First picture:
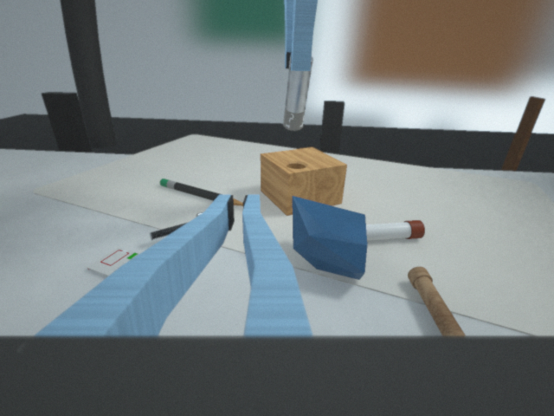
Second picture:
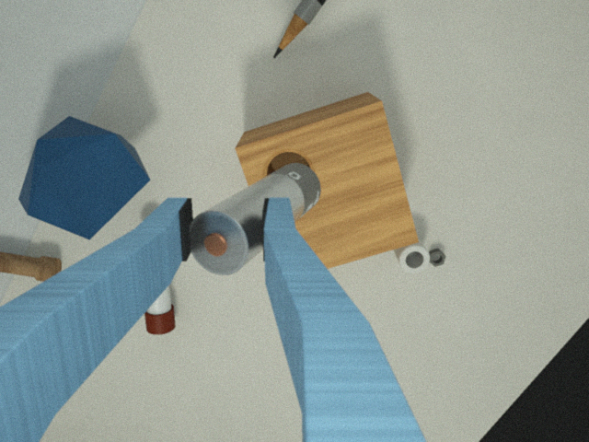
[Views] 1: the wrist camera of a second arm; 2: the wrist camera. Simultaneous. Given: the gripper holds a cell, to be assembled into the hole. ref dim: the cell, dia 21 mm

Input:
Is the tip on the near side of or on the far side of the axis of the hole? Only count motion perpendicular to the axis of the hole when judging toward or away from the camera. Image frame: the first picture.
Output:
far side
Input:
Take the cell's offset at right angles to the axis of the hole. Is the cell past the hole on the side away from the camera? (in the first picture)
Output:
Yes
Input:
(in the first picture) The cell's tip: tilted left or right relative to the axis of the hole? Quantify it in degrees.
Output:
4 deg left
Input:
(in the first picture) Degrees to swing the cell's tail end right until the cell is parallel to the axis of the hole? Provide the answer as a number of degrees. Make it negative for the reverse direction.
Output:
-4
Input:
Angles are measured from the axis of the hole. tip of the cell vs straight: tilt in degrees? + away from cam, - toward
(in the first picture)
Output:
+20°
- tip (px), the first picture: (292, 125)
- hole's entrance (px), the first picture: (296, 164)
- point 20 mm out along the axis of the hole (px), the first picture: (297, 147)
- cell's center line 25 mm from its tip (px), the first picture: (295, 103)
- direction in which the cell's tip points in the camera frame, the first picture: [-0.08, 0.67, 0.74]
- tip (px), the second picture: (297, 187)
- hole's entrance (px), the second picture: (288, 174)
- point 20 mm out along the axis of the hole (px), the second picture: (288, 184)
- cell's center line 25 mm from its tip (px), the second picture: (274, 203)
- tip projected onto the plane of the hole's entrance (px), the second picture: (297, 164)
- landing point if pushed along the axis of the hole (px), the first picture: (291, 163)
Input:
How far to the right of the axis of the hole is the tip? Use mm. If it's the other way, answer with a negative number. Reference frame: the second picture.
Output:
4.1
